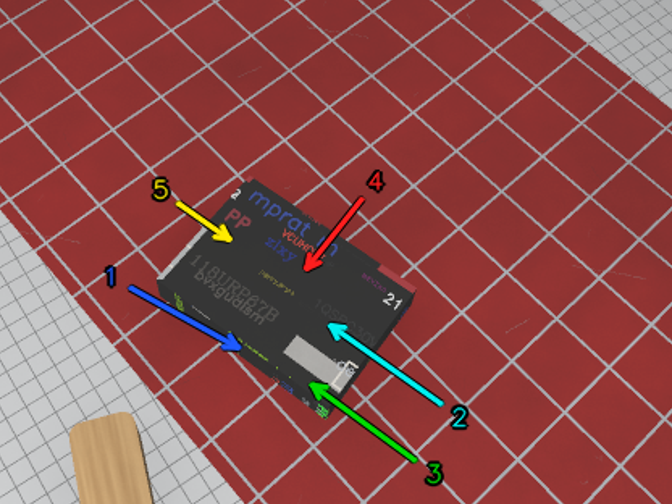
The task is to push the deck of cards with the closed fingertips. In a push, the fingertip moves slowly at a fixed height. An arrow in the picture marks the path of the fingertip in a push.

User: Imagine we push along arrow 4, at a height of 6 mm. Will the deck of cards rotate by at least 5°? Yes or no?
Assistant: No
